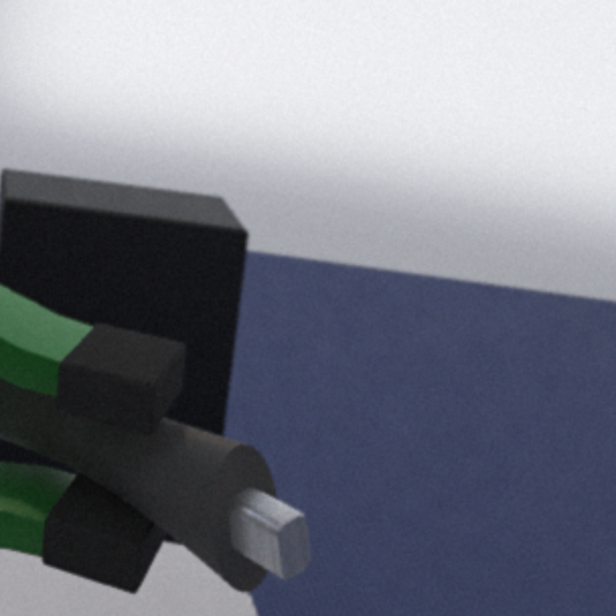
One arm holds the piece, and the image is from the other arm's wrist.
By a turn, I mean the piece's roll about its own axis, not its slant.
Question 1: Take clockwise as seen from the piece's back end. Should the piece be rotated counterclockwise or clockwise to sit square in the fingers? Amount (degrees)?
counterclockwise, 17°

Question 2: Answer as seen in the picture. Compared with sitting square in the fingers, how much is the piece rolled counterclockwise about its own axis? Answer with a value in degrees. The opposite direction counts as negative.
17
